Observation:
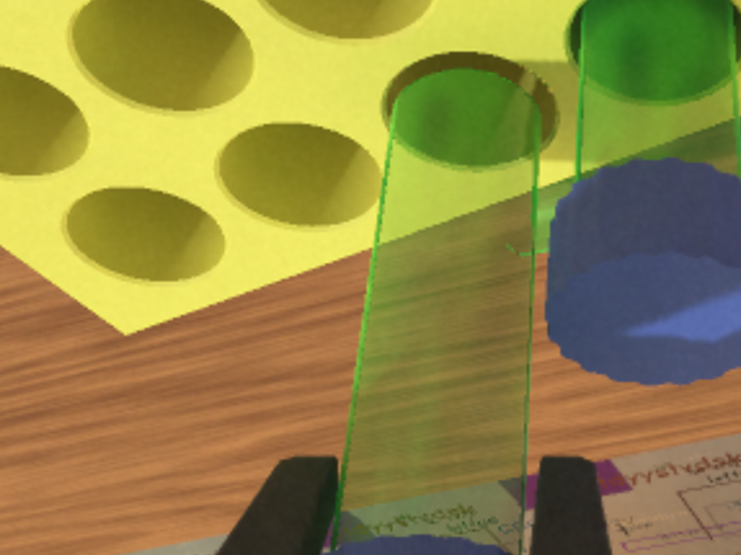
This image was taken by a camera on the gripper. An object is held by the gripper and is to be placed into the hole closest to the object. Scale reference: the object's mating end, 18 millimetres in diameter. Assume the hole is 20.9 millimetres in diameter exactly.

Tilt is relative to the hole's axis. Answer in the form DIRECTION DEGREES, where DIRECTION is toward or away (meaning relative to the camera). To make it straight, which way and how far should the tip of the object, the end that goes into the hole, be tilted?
away 2
